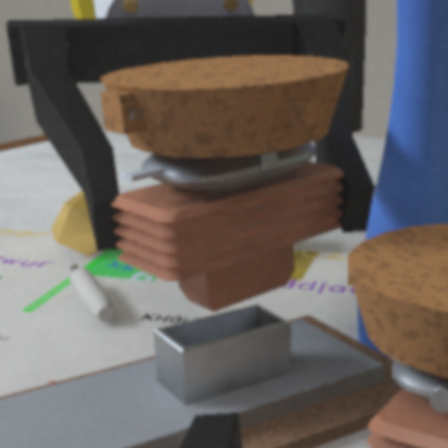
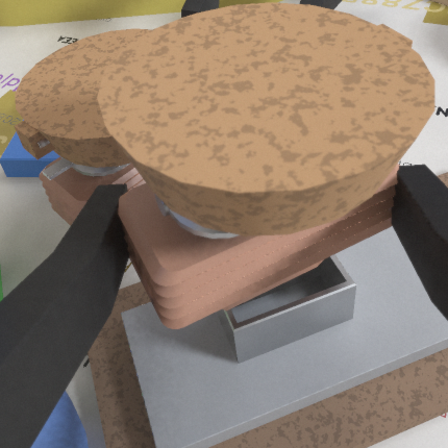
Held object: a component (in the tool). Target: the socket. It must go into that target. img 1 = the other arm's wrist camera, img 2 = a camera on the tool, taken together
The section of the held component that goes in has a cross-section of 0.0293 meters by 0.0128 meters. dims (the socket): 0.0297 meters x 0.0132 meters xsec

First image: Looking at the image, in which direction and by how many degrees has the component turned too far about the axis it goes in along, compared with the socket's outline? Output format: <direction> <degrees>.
counterclockwise 7
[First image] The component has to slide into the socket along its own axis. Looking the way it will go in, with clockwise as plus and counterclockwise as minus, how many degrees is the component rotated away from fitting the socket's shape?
-7°
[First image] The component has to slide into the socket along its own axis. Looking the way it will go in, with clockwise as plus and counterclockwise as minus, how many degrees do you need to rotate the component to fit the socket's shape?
+7°
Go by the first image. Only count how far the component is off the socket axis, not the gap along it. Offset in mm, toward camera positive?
-3.3 mm
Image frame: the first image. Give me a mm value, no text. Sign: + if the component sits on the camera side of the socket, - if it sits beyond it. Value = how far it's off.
-3.3
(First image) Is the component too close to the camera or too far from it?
Too far
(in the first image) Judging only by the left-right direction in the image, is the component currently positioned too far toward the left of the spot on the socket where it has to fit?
No
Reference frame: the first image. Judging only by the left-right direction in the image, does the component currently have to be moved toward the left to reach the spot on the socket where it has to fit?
Yes
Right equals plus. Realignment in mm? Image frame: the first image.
-4.5 mm
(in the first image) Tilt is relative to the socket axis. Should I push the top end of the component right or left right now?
Right
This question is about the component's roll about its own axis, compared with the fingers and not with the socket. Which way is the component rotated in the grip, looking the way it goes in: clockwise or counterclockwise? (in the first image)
counterclockwise
